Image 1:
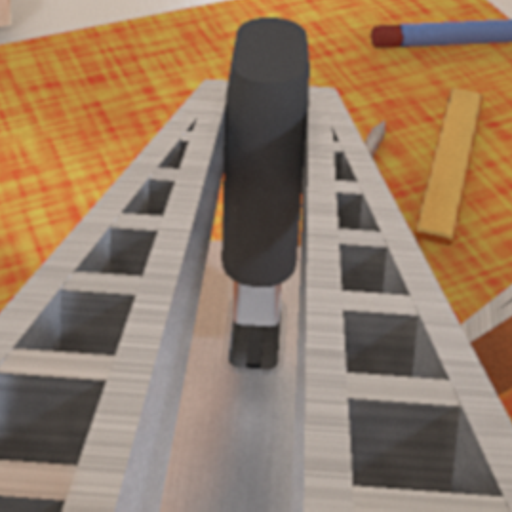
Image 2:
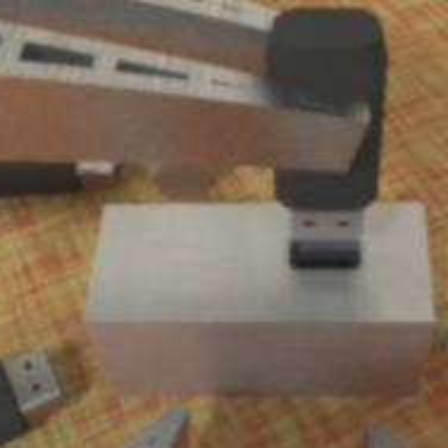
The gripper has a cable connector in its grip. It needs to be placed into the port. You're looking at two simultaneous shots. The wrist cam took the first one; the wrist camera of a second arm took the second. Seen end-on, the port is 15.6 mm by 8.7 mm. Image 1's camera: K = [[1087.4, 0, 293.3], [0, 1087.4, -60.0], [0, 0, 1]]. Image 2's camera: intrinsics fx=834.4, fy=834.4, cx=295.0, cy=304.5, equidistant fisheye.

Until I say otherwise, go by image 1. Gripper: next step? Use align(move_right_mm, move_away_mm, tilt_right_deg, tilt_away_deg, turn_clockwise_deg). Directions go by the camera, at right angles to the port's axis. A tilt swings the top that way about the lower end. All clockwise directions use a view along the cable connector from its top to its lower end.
align(-0.1, 0.0, 0, 0, 0)
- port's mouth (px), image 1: (255, 333)
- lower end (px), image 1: (258, 292)
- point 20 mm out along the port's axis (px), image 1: (260, 246)
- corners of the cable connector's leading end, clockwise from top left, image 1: (238, 259), (283, 262), (279, 327), (231, 324)
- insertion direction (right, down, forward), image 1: [-0.06, 0.88, 0.46]
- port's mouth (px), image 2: (325, 253)
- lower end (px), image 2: (326, 224)
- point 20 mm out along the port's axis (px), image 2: (326, 190)
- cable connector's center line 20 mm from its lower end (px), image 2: (326, 155)
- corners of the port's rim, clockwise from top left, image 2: (288, 237), (361, 237), (362, 269), (288, 269)
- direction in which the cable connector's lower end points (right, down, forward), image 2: [0.03, 0.56, 0.83]
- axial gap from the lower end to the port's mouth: 10 mm
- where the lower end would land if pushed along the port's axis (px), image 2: (325, 253)
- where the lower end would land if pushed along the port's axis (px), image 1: (255, 332)
